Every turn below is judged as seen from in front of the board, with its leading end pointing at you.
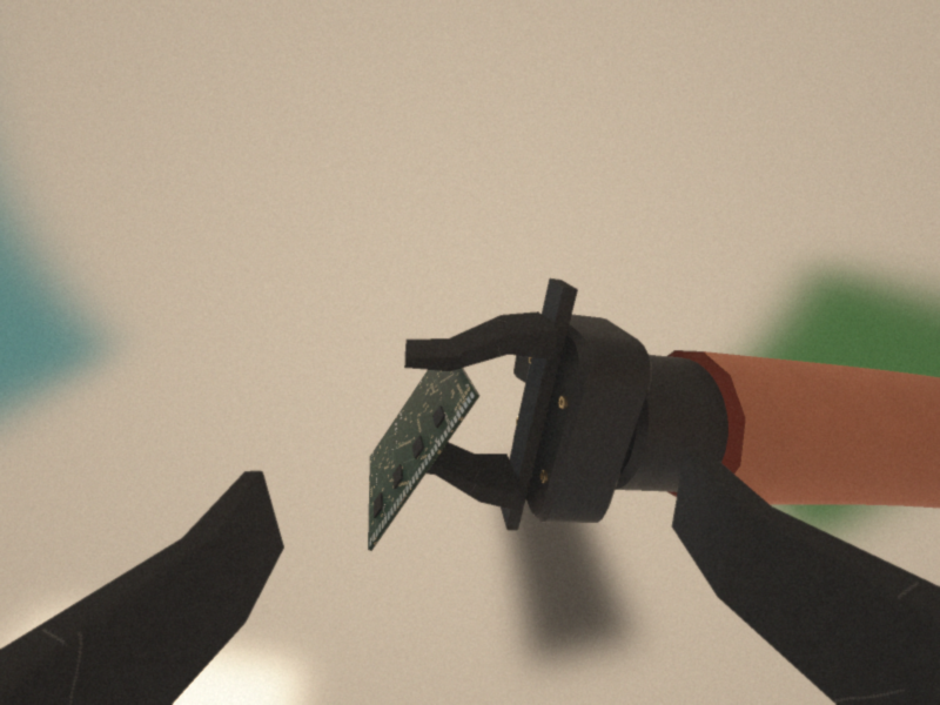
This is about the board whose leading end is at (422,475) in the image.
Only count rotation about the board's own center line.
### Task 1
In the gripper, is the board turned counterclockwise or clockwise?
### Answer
clockwise
